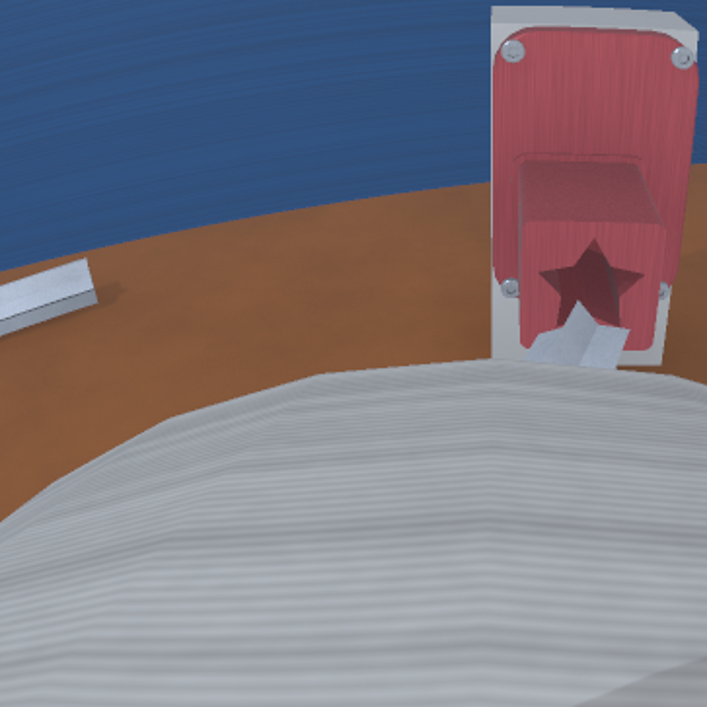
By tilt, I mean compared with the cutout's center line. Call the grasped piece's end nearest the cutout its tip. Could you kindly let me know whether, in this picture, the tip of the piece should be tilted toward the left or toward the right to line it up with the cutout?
The tip should be tilted toward the left.
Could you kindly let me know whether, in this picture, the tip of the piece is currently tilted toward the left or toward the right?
The tip is tilted toward the right.
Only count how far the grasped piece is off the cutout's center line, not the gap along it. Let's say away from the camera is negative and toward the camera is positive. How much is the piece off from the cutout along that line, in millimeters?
-2 mm
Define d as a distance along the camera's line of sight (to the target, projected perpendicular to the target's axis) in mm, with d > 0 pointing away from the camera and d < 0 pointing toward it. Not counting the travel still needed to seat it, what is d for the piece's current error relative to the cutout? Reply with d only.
2
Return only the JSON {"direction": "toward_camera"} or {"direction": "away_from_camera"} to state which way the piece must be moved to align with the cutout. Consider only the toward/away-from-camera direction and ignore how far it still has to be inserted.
{"direction": "toward_camera"}
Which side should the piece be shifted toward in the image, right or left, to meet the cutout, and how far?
Right, 3 mm
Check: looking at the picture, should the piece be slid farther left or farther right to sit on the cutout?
Farther right
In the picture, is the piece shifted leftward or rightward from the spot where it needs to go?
It's shifted leftward.
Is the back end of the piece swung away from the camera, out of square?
No
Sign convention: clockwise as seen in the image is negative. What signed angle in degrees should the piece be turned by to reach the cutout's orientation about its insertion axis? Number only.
-13
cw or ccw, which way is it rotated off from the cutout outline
ccw
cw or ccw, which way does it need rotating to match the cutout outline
cw
